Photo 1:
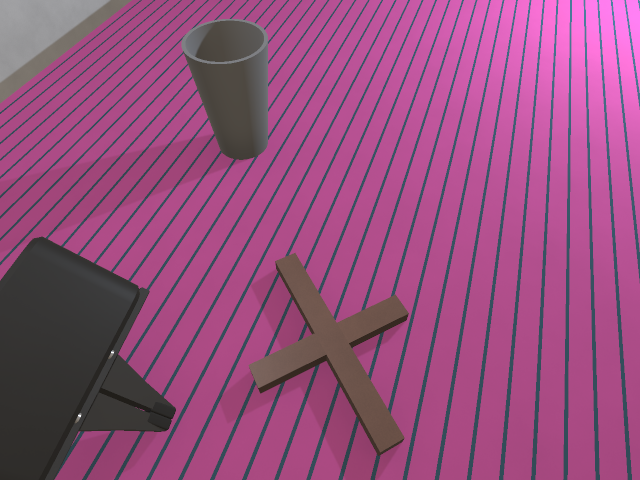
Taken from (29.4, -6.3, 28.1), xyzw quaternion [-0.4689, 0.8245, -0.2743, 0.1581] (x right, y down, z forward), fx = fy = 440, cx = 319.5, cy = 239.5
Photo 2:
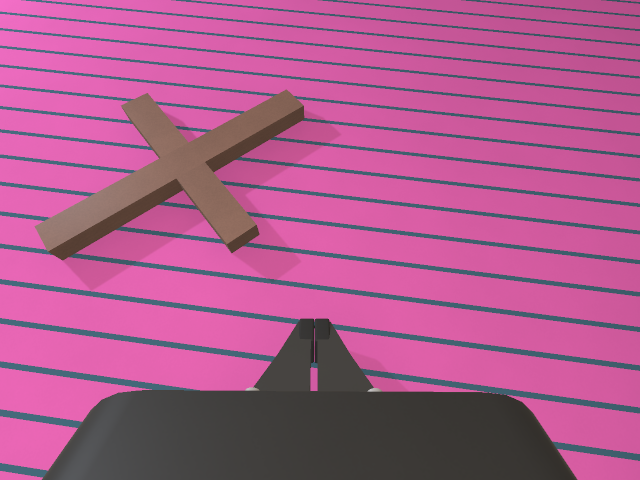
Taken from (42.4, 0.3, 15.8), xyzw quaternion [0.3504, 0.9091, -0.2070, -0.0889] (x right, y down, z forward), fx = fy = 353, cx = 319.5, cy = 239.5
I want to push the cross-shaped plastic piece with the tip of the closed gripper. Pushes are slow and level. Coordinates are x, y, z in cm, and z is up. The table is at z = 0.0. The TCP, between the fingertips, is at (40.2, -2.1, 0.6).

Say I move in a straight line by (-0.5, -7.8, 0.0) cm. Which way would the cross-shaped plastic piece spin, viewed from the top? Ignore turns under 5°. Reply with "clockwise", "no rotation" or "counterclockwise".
no rotation

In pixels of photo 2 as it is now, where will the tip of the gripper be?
(217, 206)

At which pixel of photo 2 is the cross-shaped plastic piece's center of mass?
(186, 166)

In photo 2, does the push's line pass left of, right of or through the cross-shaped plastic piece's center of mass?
Through it

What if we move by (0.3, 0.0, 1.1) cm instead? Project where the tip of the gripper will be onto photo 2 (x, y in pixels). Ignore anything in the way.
(308, 328)
